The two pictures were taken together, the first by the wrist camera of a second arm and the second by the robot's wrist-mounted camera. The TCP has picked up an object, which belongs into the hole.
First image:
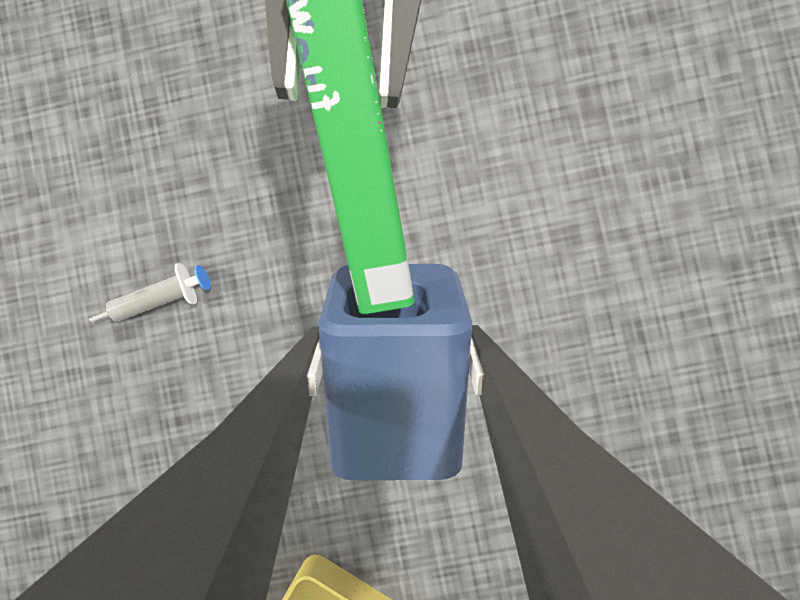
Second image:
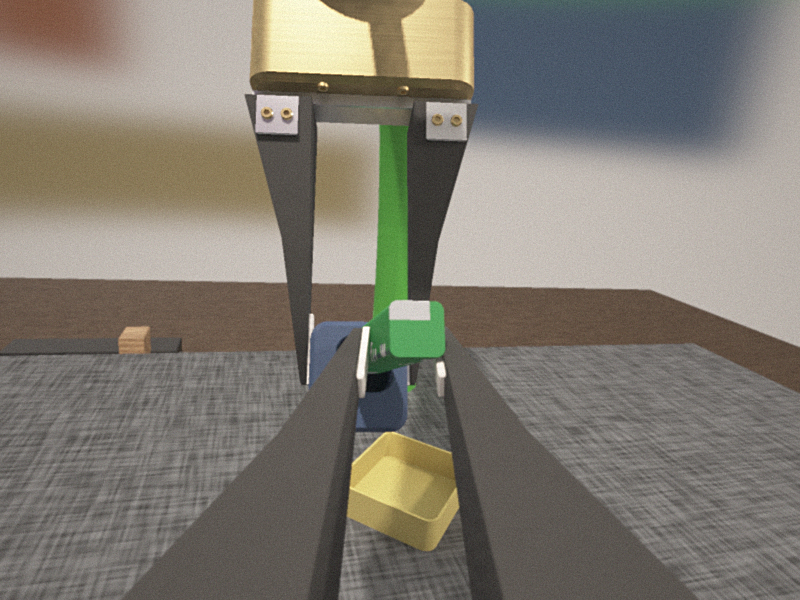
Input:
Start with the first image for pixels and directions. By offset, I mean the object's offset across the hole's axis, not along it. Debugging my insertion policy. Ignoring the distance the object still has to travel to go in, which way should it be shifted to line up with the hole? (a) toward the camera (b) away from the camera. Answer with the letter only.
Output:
b
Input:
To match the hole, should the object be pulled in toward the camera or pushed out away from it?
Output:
Pushed out
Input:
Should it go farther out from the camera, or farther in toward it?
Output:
Farther out from the camera, 3 mm.
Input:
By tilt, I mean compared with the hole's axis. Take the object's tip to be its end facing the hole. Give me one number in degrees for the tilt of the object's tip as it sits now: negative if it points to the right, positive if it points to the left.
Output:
-10°
